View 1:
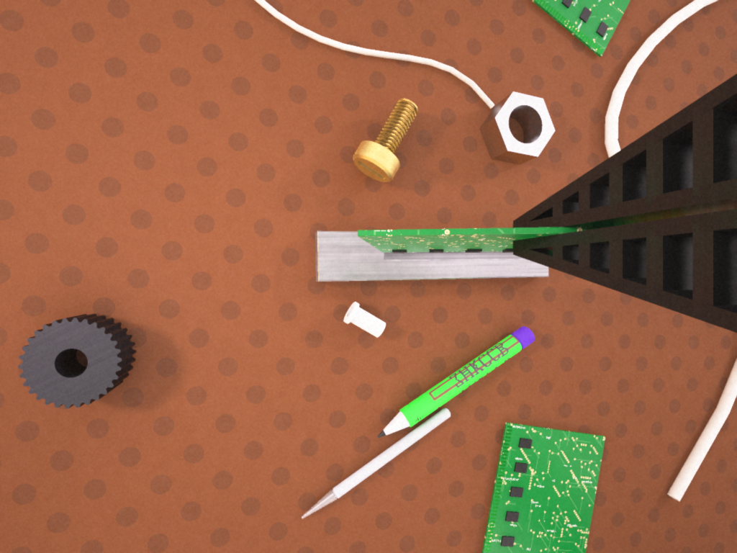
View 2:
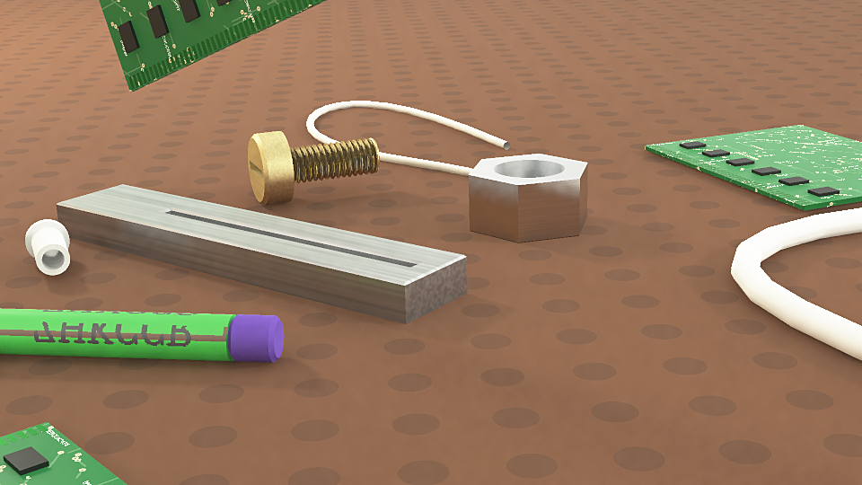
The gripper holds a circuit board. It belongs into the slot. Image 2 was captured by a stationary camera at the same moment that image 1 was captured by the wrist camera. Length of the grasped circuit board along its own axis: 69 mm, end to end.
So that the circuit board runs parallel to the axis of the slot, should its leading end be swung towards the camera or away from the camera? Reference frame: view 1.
towards
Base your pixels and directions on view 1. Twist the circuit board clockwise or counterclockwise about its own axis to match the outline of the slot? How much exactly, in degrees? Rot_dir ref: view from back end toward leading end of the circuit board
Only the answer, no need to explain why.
counterclockwise, 1°
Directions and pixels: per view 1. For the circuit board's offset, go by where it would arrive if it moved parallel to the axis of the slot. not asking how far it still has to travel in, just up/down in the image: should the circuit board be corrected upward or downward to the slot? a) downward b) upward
a
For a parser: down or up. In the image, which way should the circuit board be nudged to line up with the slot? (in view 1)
down
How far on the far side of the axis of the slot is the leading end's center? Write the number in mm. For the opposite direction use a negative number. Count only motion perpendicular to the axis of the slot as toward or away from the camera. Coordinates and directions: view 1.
-14.4
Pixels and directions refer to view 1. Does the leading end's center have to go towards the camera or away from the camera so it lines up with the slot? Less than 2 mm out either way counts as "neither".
away
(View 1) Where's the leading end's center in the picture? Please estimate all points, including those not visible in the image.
[488, 249]
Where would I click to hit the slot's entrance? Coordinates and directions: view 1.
[465, 255]
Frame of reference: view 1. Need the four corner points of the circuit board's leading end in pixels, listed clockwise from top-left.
[387, 248], [596, 246], [596, 250], [387, 252]
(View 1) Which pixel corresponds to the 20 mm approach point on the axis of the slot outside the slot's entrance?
[484, 253]
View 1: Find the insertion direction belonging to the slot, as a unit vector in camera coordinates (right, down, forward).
[-0.23, 0.00, 0.97]
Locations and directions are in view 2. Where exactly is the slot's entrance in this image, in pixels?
[280, 234]
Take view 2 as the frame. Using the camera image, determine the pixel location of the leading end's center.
[227, 46]
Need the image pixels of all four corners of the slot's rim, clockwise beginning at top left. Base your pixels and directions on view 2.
[162, 211], [171, 208], [418, 261], [409, 265]
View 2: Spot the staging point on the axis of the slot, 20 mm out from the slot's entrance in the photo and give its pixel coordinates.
[275, 161]
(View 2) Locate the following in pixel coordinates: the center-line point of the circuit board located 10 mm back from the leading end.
[215, 9]
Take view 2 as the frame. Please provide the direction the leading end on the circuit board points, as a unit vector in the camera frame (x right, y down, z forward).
[0.31, 0.95, 0.07]
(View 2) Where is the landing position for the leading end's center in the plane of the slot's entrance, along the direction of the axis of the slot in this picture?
[242, 226]
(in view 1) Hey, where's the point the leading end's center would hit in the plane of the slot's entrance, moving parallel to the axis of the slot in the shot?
[440, 255]
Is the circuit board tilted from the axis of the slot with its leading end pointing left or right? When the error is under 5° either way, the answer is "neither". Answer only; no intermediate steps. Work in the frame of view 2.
right
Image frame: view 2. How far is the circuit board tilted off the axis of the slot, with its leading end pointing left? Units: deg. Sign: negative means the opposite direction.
-14
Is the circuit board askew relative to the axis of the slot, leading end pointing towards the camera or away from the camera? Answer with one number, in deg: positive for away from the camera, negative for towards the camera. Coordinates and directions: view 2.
-16
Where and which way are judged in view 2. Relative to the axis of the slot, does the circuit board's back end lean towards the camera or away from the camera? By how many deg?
away, 16°
